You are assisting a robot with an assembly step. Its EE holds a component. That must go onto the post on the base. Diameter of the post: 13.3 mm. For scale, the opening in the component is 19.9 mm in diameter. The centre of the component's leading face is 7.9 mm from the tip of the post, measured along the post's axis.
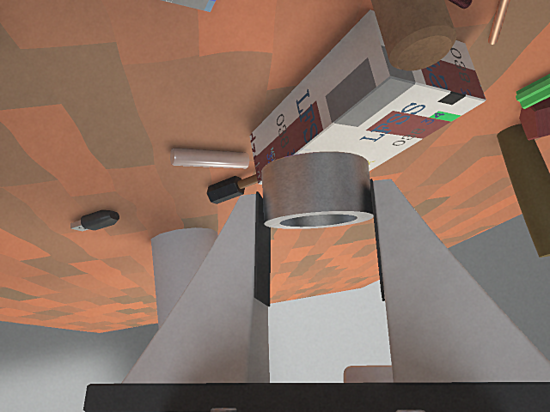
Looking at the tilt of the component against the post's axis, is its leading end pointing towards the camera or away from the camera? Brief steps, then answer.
Leading end at (314, 167)
10 mm back along its center line: (317, 205)
If it were straight, that would be at (322, 203)
The difference has a component of 0.9 px away from the camera
At about 1.23 px/mm, that's 0.9 / 1.23 = 0.7 mm
Its tail end leans asin(0.7 / 10) = 4° that way, so its leading end points towards the camera
Final answer: Towards
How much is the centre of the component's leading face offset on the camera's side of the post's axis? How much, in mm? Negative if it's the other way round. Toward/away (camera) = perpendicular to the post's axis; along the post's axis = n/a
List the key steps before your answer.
Leading end at (314, 167), post at (424, 54)
Gap along the axis ≈ 7.9 mm
Pushed straight on, it lands at (308, 141)
Its miss has a component of 47.3 px away from the camera
Scale that way ≈ 2.02 px/mm
Offset = 47.3 / 2.02 = 23.4 mm
Final answer: -23.4
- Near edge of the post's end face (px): (424, 38)
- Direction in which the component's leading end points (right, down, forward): [-0.06, -0.98, 0.19]
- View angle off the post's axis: 59 degrees
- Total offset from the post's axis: 38.0 mm
